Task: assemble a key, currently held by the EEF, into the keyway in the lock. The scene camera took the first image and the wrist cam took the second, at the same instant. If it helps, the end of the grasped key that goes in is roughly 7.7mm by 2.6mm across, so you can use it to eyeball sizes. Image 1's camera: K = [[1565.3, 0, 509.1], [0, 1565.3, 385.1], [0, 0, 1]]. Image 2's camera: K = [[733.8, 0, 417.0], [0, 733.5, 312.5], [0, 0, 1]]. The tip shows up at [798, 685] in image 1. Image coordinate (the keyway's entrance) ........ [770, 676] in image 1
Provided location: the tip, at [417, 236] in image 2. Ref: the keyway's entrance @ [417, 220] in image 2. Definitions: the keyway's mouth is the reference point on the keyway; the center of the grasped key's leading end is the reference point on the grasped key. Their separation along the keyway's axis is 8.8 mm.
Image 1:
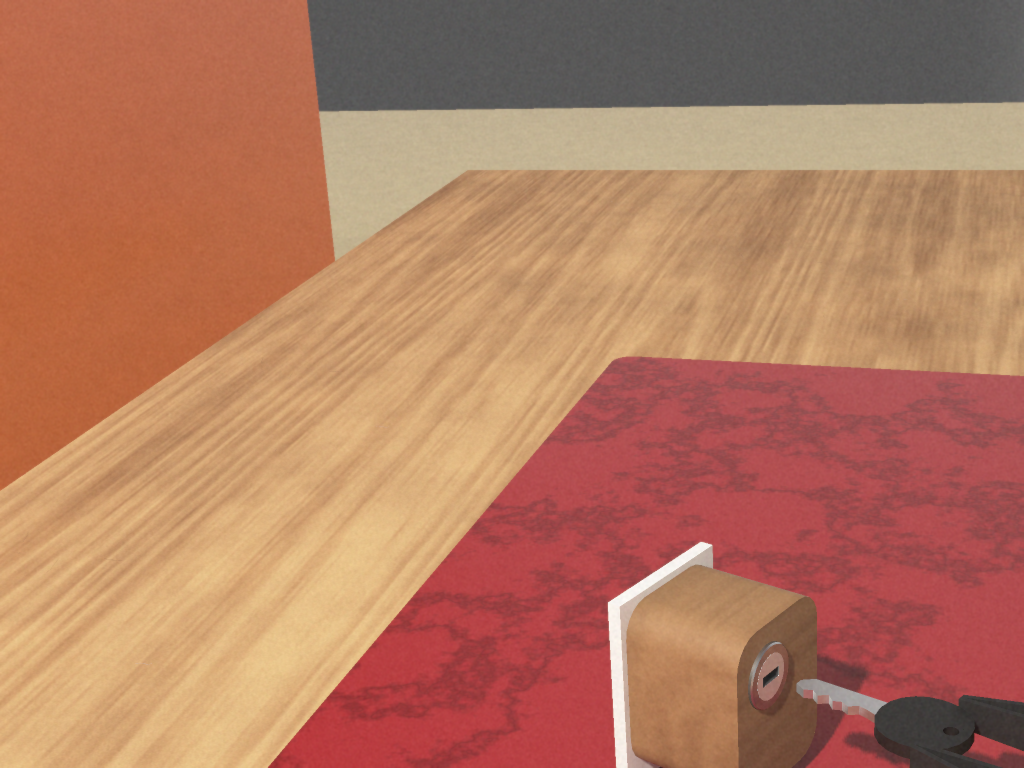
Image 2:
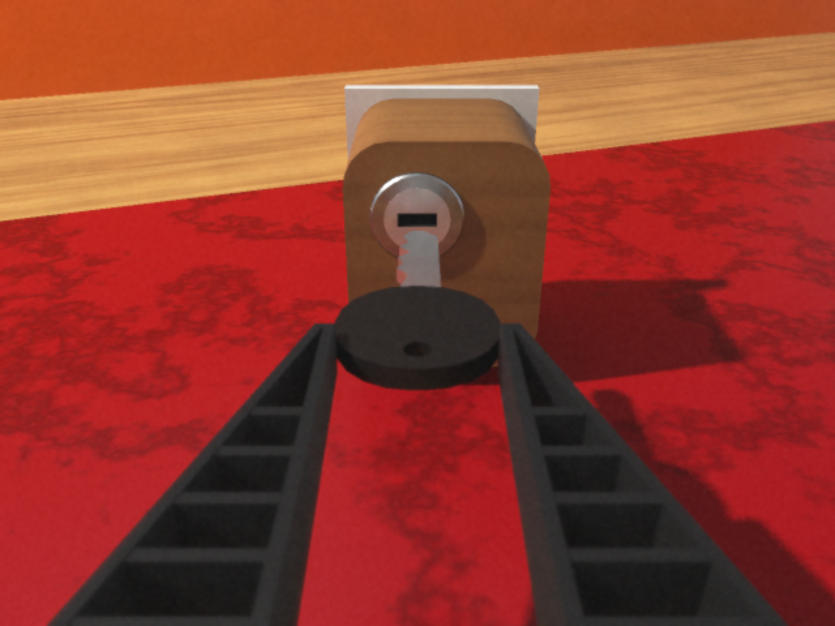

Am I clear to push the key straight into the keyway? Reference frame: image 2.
Yes. It's lined up and straight, so guide it straight in.
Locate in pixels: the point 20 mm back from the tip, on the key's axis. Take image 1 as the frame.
[865, 708]
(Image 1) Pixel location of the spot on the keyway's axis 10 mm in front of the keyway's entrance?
[802, 687]
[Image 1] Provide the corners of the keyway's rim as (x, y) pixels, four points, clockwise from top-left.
[762, 678], [778, 665], [778, 675], [762, 687]
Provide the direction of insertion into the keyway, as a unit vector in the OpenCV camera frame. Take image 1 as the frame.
[-0.76, -0.17, 0.63]
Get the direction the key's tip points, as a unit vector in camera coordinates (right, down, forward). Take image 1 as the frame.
[-0.76, -0.17, 0.63]
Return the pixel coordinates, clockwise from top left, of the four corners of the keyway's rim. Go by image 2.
[397, 212], [437, 212], [437, 227], [397, 227]
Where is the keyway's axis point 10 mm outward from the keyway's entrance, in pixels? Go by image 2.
[417, 239]
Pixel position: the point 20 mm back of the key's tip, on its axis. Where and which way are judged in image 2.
[417, 283]
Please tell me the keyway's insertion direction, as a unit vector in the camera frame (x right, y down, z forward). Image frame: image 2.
[0.00, -0.48, 0.88]
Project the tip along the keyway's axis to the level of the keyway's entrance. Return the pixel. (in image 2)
[417, 219]
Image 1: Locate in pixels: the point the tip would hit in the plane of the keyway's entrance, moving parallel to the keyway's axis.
[770, 676]
